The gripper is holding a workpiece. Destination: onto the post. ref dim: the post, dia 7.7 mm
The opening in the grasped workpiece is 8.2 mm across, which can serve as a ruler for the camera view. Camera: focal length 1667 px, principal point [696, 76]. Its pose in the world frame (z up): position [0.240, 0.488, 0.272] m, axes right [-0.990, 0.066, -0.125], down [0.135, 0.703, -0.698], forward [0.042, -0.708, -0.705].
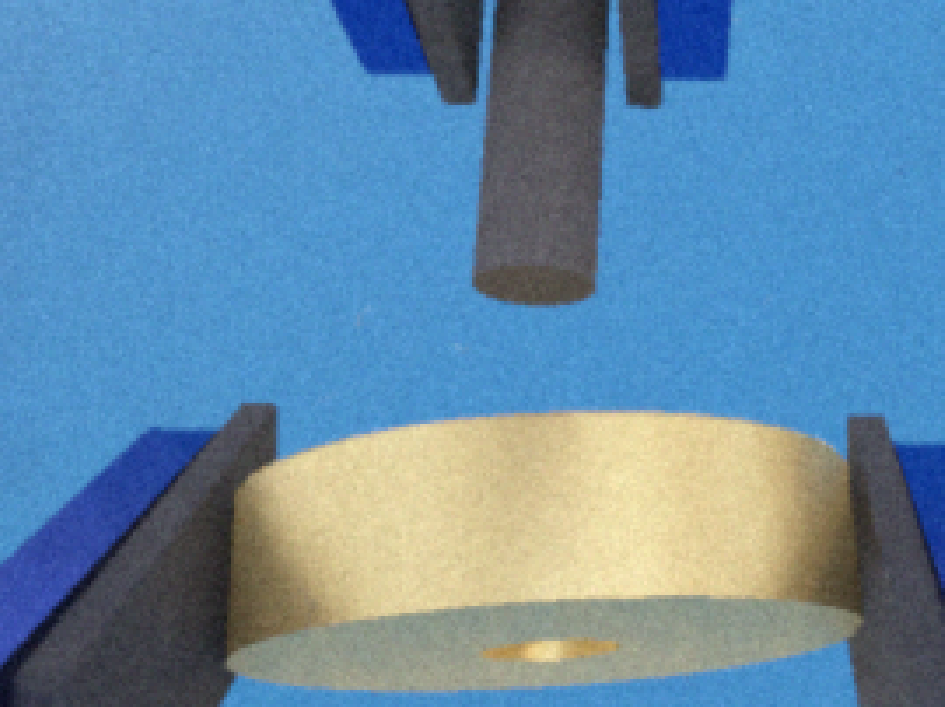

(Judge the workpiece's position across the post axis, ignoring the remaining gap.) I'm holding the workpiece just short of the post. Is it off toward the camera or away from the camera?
It's off away from the camera.

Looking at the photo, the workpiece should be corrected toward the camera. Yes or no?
Yes

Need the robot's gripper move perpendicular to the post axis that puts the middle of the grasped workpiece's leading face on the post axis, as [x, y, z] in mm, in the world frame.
[0.8, 1.0, 3.4]

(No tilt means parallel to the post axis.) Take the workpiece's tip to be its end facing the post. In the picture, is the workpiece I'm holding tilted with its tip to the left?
Yes

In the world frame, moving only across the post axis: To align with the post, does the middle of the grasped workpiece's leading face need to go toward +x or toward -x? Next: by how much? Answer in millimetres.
+x, 0.8 mm

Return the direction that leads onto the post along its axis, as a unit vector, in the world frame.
[-0.12, -0.94, 0.31]

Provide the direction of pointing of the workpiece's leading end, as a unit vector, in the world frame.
[-0.03, -0.94, 0.33]
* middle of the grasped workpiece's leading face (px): [546, 489]
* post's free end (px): [534, 286]
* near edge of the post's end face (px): [535, 265]
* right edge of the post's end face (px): [596, 289]
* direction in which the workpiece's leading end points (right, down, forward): [-0.07, -0.90, 0.44]
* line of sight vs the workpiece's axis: 77.6°
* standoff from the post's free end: 11.7 mm
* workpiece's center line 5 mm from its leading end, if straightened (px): [541, 575]
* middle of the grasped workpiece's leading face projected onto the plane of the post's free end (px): [557, 304]
